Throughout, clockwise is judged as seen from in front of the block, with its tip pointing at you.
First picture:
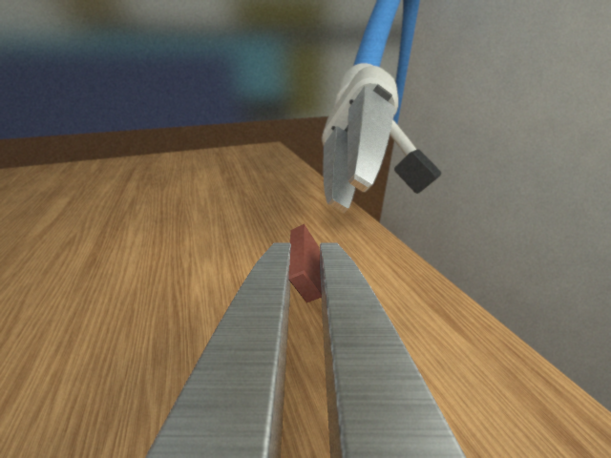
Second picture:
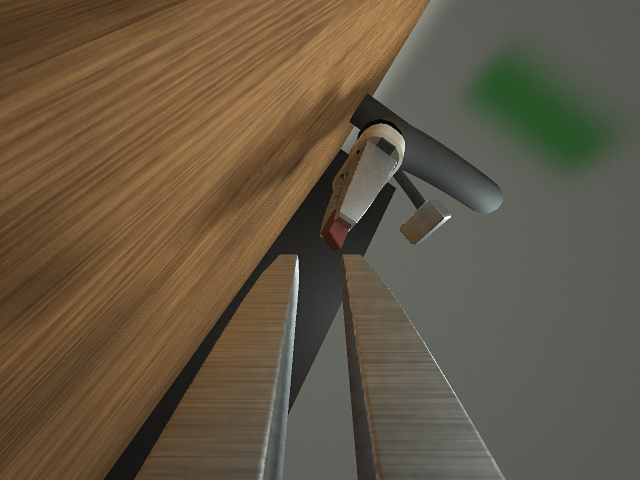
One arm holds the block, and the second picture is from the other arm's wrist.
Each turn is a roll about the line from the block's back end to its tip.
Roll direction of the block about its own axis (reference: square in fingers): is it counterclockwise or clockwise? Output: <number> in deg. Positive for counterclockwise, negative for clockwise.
-28
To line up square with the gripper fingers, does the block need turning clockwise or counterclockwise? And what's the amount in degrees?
28° counterclockwise
